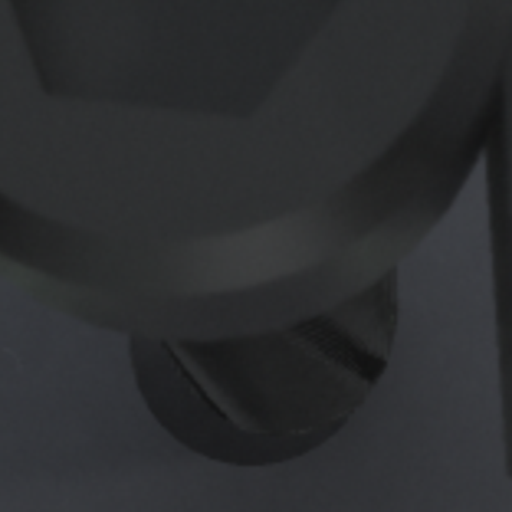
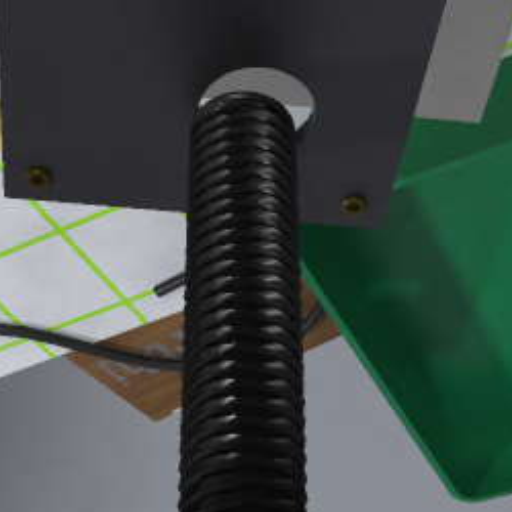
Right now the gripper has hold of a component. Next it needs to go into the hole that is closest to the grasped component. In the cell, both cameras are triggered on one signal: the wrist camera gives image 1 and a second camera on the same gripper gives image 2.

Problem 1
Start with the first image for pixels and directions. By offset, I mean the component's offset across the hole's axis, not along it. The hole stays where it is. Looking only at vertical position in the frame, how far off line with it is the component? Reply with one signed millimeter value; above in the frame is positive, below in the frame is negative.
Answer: +1 mm

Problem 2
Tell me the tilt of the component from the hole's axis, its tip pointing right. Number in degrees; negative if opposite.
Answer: 0

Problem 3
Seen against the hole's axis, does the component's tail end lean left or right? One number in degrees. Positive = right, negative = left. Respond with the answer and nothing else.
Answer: 0
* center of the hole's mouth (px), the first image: [254, 334]
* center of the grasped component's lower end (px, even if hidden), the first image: [282, 318]
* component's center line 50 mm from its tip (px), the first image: [244, 182]
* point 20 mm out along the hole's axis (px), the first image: [238, 291]
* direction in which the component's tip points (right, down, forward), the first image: [0.00, 0.39, 0.92]
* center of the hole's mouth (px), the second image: [256, 114]
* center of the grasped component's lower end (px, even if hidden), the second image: [242, 129]
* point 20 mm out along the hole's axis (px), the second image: [257, 212]
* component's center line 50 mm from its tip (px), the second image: [242, 402]
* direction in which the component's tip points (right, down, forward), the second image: [0.00, -0.83, 0.55]
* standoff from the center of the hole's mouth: 2 mm
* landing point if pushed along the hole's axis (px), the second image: [242, 118]
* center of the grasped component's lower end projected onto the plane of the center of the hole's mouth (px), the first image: [284, 323]
